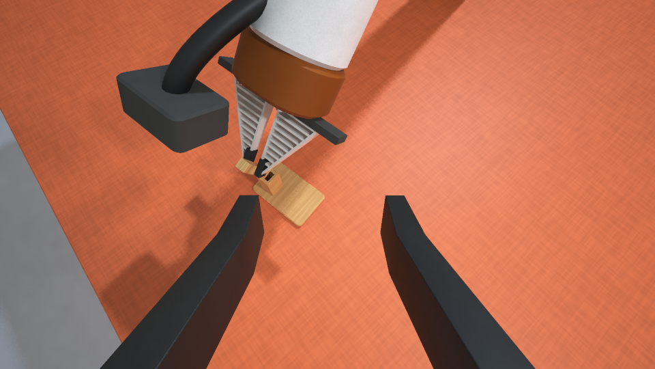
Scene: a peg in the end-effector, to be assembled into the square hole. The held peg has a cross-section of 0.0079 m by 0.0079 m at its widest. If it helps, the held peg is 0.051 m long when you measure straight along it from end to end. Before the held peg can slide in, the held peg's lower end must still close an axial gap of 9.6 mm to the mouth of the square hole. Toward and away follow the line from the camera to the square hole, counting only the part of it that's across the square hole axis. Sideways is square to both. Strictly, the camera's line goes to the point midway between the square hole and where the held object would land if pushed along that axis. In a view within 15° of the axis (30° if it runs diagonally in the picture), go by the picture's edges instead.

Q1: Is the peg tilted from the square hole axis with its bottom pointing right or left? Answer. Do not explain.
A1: right
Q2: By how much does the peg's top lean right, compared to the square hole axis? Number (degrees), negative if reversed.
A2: -13.4
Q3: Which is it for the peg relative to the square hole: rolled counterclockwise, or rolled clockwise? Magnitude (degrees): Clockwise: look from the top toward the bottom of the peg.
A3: Can't tell exactly from this view: probably between 5.0° clockwise and 26.0° counterclockwise. I'd look again from closer, or from another side.
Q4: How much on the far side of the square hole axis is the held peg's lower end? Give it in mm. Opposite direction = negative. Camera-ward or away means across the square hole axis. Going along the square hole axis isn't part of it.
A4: -0.8
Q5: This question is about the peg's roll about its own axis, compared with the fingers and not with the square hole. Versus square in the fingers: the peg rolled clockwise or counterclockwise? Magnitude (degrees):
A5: Can't tell exactly from this view: somewhere between 28.0° clockwise and 4.0° counterclockwise. A closer look or another angle would help.
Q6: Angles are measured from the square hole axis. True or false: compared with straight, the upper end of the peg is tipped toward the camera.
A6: True
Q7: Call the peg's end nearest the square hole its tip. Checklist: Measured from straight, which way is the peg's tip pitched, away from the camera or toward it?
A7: The tip is pitched 14.6° away from the camera.
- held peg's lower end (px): (264, 172)
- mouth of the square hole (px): (267, 174)
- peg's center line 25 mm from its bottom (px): (254, 168)
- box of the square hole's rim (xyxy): [260, 168, 274, 181]
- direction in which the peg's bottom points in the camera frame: [0.10, 0.06, 0.99]
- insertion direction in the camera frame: [0.01, 0.38, 0.92]
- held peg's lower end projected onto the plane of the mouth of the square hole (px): (266, 176)
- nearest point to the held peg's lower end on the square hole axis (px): (265, 170)
